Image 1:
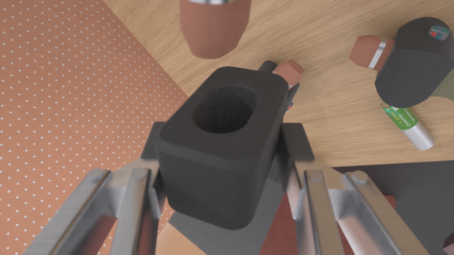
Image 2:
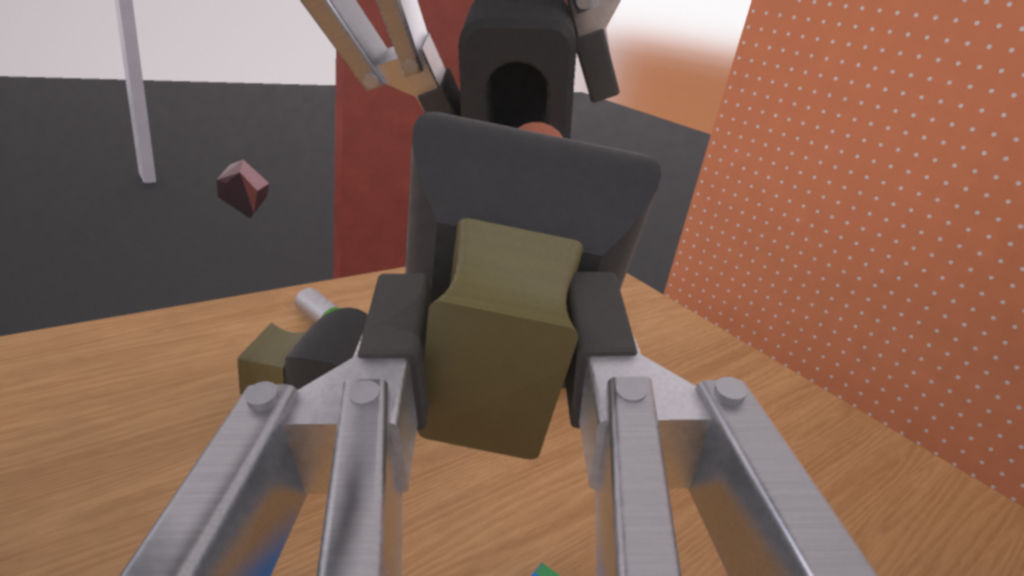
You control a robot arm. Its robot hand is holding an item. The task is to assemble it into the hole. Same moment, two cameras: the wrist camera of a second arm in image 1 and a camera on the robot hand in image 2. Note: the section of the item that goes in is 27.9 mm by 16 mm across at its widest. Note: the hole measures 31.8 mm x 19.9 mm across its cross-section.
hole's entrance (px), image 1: (227, 105)
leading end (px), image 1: (214, 48)
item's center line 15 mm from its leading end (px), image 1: (217, 1)
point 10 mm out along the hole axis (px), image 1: (227, 81)
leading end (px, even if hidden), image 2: (536, 153)
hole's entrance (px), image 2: (516, 113)
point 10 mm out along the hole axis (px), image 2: (515, 126)
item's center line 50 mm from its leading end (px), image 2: (516, 254)
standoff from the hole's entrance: 1.9 cm
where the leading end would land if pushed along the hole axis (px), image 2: (536, 127)
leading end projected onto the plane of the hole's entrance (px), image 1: (216, 96)
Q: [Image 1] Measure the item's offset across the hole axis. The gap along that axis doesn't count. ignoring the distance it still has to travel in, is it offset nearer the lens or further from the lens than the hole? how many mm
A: further from the lens, 7 mm
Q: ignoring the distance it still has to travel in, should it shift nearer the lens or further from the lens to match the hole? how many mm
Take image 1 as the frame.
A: nearer the lens, 7 mm
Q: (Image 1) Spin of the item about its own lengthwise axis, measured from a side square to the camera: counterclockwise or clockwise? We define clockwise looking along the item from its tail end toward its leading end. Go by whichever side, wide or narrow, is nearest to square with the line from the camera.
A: clockwise
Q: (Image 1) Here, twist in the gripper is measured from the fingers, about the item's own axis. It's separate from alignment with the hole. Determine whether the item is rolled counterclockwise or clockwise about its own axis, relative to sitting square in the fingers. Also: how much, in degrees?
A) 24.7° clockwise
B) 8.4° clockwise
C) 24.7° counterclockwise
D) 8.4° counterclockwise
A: B
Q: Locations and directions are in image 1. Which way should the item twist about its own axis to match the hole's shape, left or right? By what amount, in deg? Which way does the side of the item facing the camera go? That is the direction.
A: right, 8.6°
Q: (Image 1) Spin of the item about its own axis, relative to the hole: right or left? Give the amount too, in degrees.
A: left, 8.6°
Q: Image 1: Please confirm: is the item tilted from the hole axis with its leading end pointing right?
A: no
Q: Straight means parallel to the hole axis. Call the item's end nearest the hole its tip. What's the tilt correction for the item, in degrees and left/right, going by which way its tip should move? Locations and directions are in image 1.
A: 5.3° right
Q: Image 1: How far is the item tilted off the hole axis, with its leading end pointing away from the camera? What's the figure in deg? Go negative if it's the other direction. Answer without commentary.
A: 0.4
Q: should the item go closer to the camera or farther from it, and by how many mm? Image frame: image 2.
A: closer to the camera, 4 mm
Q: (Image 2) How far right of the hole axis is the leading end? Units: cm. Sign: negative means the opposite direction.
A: 0.6
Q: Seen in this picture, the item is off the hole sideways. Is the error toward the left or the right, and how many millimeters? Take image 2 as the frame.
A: Toward the right, 6 mm
